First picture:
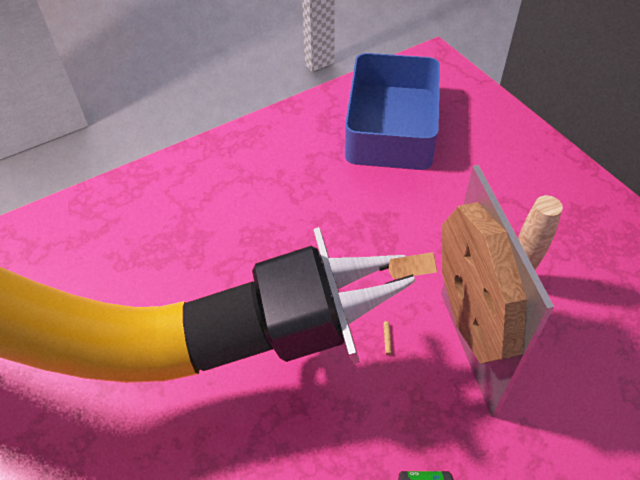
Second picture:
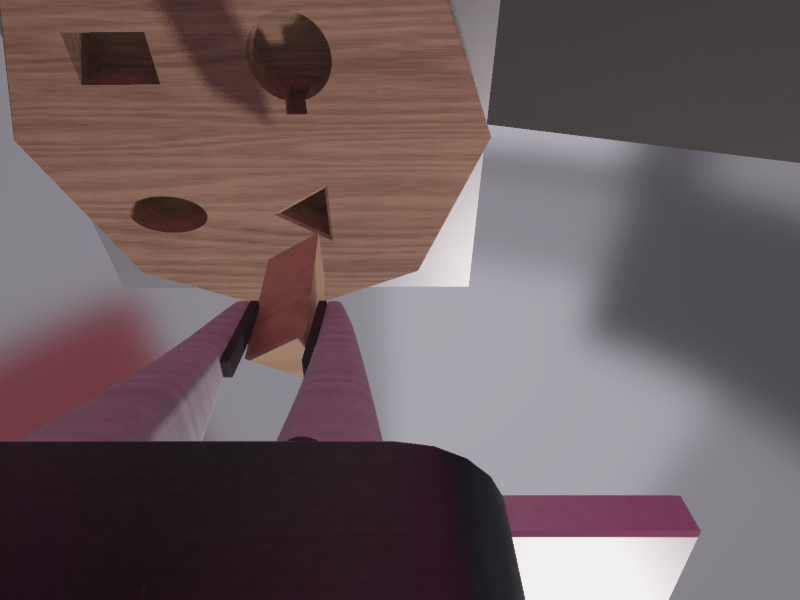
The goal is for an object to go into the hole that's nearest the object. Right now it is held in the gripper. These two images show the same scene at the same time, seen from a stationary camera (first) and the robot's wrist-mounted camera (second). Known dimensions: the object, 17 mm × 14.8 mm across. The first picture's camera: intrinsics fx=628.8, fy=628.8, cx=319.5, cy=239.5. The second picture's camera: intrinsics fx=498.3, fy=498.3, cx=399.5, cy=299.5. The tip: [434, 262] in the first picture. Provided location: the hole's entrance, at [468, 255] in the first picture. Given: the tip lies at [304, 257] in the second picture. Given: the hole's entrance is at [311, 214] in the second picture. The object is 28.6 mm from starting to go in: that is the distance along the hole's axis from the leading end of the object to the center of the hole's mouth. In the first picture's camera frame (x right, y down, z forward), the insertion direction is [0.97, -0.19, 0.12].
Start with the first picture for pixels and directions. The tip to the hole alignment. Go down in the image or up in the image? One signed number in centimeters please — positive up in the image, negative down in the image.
0.0
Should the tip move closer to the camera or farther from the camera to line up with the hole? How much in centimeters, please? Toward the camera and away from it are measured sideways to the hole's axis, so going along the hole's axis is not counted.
0.4 cm closer
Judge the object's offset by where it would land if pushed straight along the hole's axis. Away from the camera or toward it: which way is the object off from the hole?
away
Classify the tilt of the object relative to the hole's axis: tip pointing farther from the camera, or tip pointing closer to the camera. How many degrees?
1° closer
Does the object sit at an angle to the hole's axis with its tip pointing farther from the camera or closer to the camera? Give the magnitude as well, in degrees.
1° closer
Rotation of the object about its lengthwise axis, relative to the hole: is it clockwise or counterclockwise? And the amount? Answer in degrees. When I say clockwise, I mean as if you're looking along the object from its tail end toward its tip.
0°
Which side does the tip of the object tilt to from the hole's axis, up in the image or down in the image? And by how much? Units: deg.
2° down
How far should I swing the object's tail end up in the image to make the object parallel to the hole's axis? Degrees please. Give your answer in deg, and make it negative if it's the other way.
-2
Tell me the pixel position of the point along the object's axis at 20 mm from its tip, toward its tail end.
[411, 266]
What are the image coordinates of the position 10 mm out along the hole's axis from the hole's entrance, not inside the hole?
[456, 258]
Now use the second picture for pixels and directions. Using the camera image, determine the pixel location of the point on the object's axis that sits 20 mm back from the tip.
[297, 305]
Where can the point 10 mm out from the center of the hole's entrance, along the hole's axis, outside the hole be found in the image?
[307, 231]
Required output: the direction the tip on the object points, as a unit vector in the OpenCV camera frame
[-0.05, -0.66, 0.75]
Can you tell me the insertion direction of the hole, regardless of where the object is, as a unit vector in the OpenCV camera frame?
[0.00, -0.66, 0.75]
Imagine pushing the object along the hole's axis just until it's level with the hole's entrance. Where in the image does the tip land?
[317, 204]
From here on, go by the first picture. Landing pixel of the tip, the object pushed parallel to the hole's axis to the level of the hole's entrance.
[466, 256]
